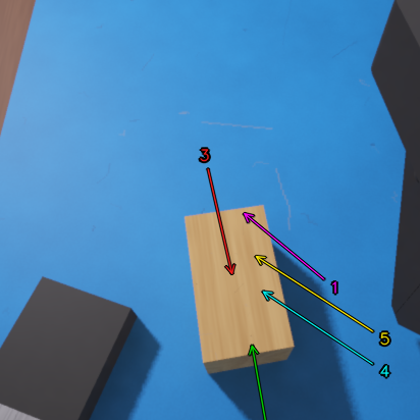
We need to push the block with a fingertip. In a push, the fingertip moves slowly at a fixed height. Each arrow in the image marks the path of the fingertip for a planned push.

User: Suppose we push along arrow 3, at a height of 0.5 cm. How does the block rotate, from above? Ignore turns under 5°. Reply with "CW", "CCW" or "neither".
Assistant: neither
